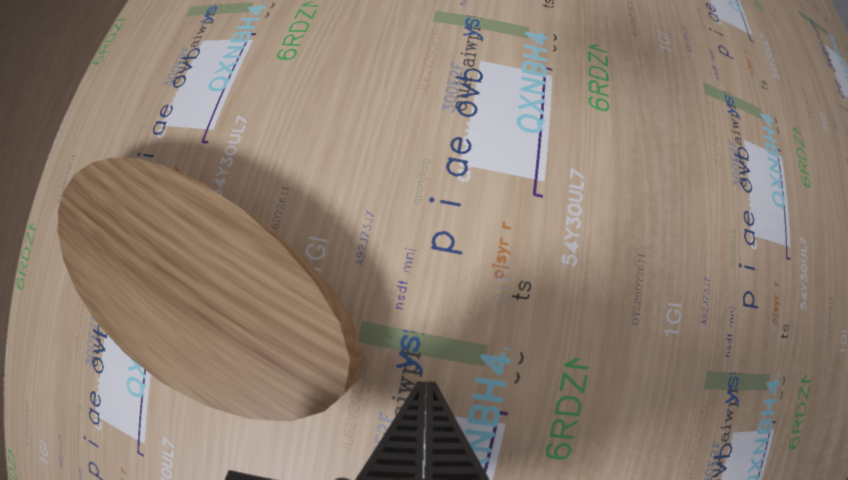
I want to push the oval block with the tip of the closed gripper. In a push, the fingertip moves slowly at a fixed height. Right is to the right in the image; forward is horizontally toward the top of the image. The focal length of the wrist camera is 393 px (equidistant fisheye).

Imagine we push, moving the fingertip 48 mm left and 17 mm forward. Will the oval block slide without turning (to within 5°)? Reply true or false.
true

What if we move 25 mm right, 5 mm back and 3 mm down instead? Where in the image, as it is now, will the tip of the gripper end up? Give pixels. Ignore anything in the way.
(495, 398)

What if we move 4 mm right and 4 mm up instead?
(439, 389)
